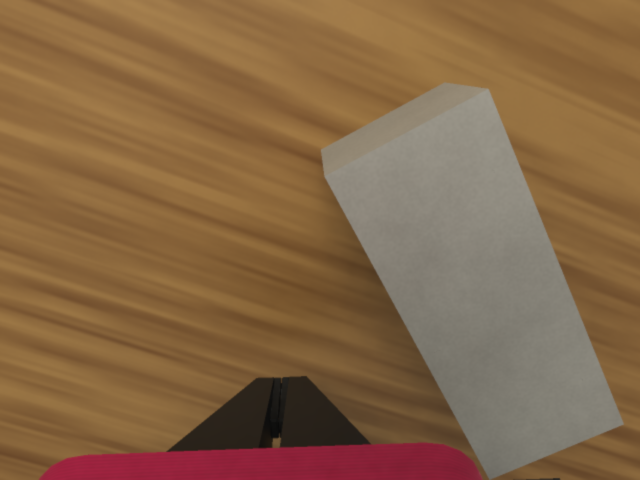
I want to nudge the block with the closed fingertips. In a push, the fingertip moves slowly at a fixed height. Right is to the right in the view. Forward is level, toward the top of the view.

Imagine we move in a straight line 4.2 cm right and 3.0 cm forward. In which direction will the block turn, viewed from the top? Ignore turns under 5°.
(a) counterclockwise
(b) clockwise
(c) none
c

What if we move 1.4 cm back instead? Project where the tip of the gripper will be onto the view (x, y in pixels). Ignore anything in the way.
(283, 427)
